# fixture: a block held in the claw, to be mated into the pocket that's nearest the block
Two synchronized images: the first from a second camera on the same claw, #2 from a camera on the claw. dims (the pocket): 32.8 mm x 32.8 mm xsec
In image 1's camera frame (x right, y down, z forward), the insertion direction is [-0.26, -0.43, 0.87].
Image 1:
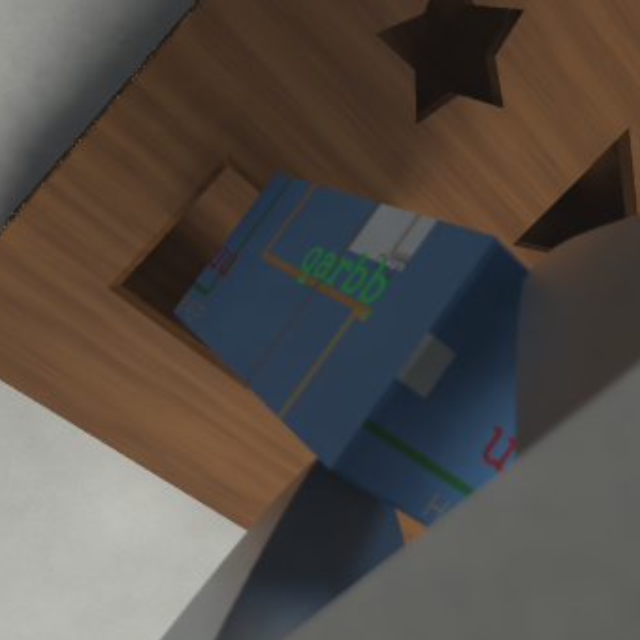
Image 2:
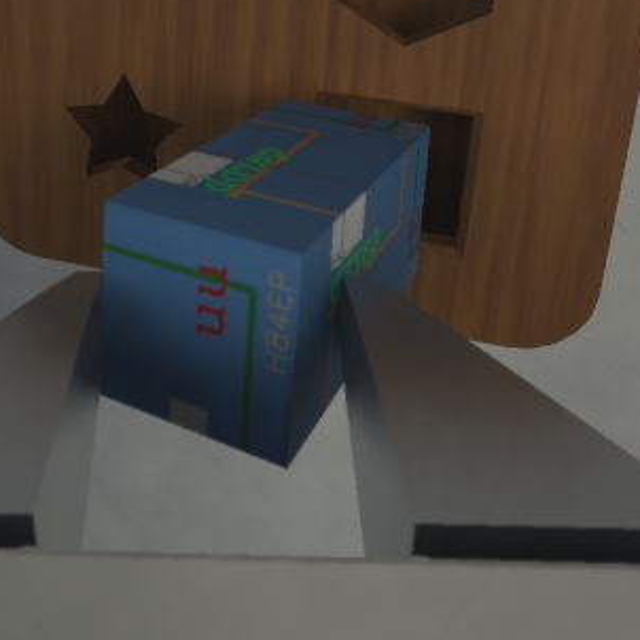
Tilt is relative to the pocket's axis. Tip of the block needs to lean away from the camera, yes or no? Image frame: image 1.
No

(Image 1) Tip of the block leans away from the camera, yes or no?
Yes

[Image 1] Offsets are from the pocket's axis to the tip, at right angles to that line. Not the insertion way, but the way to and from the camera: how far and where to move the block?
1.2 mm farther from the camera

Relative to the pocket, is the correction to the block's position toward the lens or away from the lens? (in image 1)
Away from the lens

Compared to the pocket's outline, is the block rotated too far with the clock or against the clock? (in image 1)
against

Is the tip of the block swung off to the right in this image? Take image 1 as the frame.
No.

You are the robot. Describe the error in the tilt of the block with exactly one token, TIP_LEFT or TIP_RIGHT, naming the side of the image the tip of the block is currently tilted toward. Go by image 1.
TIP_LEFT
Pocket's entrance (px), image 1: (238, 279)
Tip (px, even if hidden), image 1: (287, 289)
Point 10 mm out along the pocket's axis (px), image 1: (241, 296)
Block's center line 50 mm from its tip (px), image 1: (414, 366)
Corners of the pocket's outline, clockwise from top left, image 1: (229, 167), (348, 273), (246, 379), (120, 287)
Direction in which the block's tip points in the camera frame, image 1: [-0.50, -0.30, 0.81]
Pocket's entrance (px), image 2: (389, 175)
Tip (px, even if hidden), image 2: (350, 182)
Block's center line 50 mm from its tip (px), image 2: (252, 274)
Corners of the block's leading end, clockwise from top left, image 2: (289, 101), (428, 127), (414, 267), (280, 232)
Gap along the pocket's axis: 14.8 mm
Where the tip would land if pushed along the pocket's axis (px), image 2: (355, 152)
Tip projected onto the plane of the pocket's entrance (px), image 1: (279, 265)
